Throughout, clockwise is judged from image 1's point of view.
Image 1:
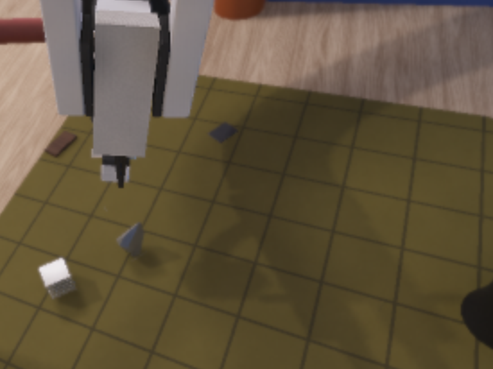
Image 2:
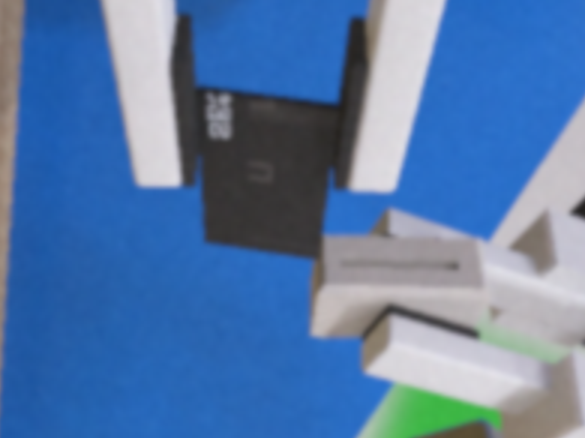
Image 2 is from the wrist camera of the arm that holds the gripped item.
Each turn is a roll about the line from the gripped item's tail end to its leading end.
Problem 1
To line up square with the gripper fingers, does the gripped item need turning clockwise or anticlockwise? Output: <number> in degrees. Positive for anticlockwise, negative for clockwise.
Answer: -10
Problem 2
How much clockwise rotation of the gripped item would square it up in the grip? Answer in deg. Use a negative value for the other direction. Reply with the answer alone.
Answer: 10
